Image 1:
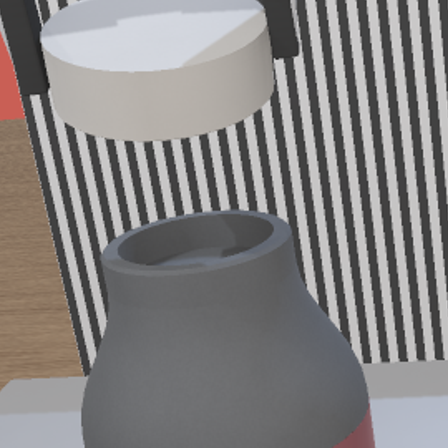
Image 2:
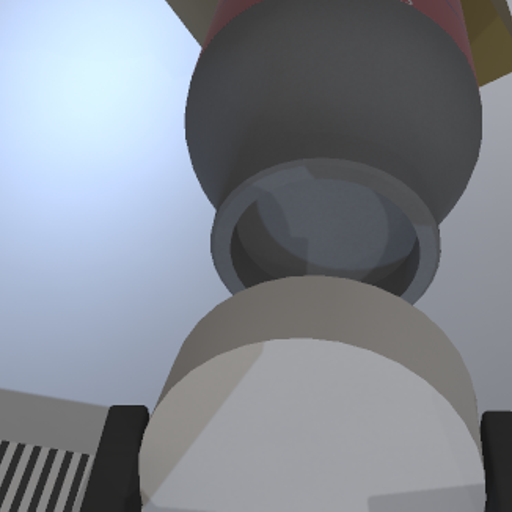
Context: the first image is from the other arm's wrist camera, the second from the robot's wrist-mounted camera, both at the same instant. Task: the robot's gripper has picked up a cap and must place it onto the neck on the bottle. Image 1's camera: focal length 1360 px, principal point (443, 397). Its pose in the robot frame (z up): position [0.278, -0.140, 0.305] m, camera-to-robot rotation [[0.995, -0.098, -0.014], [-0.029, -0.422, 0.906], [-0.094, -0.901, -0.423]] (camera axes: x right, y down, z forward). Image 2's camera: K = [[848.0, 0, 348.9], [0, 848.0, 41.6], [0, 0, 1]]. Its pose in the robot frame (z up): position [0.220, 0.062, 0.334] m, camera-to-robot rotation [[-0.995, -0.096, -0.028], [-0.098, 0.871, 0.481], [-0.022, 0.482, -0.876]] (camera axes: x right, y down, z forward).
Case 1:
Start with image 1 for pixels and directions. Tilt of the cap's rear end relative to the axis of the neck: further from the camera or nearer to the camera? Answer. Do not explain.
Nearer
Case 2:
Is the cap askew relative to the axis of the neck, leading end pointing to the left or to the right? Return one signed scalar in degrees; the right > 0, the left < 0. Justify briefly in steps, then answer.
Leading end at (165, 91)
10 mm back along its center line: (159, 51)
If it were straight, that would be at (157, 49)
The difference has a component of 1.2 px to the right
At about 4.36 px/mm, that's 1.2 / 4.36 = 0.3 mm
Its rear end leans asin(0.3 / 10) = 2° that way, so its leading end points to the left
Final answer: -2
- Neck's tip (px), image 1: (196, 238)
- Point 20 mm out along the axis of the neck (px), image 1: (181, 159)
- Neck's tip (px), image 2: (325, 254)
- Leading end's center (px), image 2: (321, 412)
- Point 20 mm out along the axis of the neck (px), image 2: (319, 331)
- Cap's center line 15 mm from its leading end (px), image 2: (310, 481)
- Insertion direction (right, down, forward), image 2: [0.02, -0.48, 0.88]
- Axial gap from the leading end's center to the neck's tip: 36.4 mm
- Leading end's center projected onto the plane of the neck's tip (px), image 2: (330, 257)
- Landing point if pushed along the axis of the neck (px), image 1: (192, 238)
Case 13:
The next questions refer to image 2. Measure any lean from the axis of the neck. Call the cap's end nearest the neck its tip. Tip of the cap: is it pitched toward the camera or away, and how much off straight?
Away, 13°
